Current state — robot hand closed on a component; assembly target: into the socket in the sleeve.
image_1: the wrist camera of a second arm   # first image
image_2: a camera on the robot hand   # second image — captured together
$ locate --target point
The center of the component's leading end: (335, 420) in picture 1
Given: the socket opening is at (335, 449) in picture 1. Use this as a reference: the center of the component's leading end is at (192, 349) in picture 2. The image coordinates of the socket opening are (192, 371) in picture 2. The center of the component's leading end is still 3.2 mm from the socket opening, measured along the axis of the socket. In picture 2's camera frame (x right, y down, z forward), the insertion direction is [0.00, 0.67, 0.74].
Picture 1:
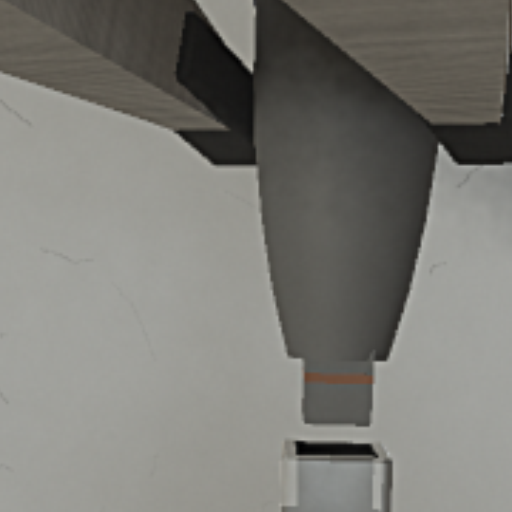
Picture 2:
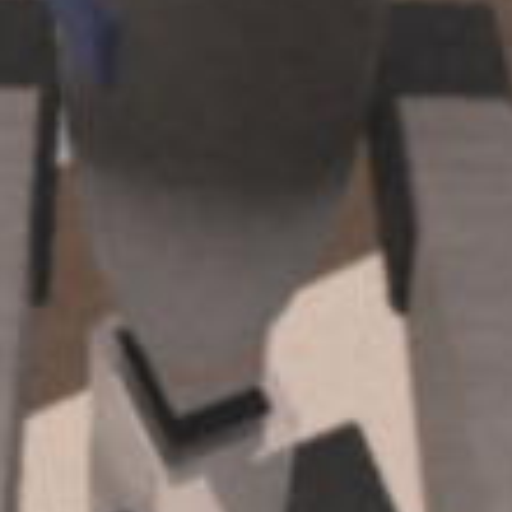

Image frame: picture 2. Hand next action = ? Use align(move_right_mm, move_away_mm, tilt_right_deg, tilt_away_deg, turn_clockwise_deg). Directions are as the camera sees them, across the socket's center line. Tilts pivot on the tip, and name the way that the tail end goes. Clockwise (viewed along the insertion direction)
align(0.2, -0.1, 0, 0, 0)
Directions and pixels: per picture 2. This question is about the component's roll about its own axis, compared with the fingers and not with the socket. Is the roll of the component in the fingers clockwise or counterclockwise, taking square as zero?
counterclockwise
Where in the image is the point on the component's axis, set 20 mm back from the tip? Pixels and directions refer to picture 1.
(342, 241)
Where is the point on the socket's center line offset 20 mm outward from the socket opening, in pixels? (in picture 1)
(341, 270)
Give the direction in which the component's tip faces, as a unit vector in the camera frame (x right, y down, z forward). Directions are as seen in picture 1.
[-0.03, 0.99, 0.16]
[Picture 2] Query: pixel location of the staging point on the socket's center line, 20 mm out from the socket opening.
(203, 234)
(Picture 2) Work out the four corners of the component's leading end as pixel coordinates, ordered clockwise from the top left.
(126, 316), (206, 285), (259, 383), (177, 415)
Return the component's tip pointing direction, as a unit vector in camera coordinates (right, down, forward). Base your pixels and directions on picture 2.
[-0.01, 0.67, 0.74]
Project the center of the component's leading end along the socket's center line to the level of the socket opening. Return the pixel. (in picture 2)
(190, 369)
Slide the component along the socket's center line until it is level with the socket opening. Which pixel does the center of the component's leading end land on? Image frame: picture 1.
(334, 448)
